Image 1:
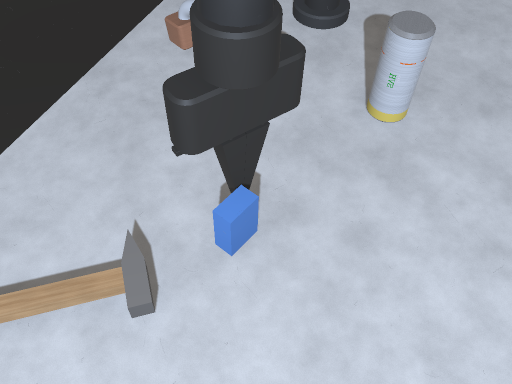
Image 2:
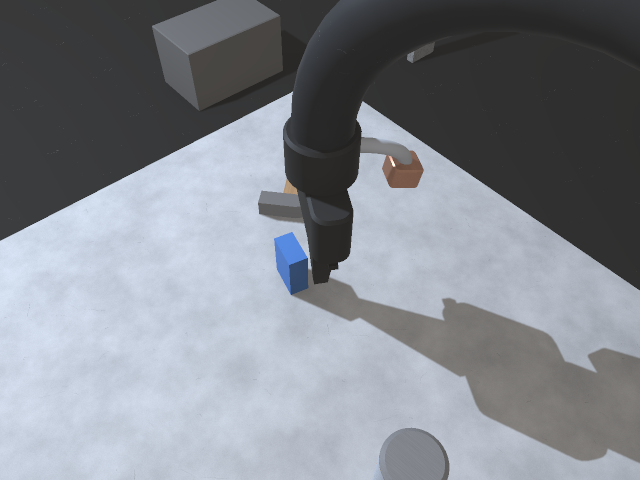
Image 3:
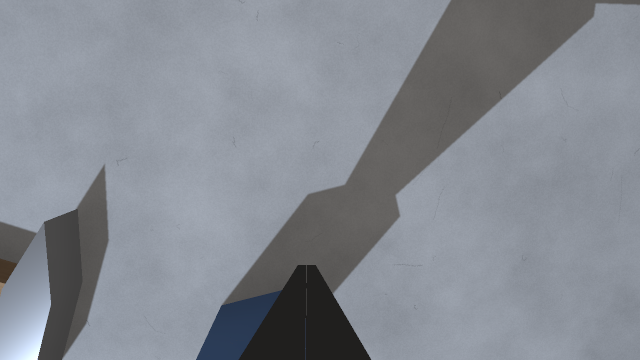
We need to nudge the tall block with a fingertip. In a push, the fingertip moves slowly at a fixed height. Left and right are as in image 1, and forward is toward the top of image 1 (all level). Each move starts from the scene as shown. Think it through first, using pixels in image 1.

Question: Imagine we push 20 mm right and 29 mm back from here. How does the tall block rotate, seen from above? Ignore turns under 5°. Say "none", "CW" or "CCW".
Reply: Center of mass: [236, 221]
Path: [238, 198] to [256, 220]
Looking along the push, its line passes 23 mm left of the center of mass.
Pushing on the left turns it clockwise.
Answer: CW

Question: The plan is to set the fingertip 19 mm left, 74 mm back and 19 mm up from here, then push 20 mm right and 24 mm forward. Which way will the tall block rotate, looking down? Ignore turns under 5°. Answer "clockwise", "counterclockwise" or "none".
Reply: Center of mass: [236, 221]
Path: [217, 247] to [238, 227]
Looking along the push, its line passes 10 mm right of the center of mass.
Pushing on the right turns it counterclockwise.
Answer: counterclockwise
